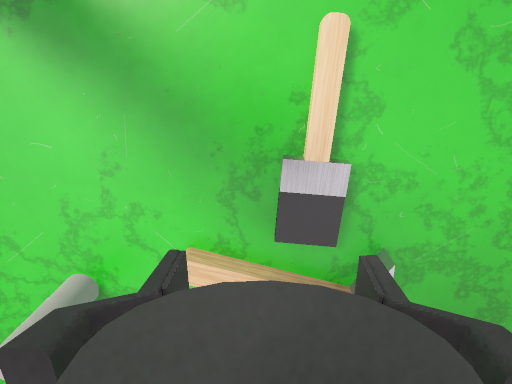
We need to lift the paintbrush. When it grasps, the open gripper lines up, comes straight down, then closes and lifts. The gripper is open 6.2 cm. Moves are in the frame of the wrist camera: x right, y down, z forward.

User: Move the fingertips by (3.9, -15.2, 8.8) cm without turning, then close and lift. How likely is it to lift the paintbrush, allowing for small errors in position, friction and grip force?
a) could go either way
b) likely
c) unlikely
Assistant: b

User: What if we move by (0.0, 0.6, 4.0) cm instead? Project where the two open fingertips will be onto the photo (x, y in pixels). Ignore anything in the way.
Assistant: (205, 265) and (329, 268)

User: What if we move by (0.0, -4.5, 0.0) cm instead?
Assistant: (188, 155) and (355, 157)
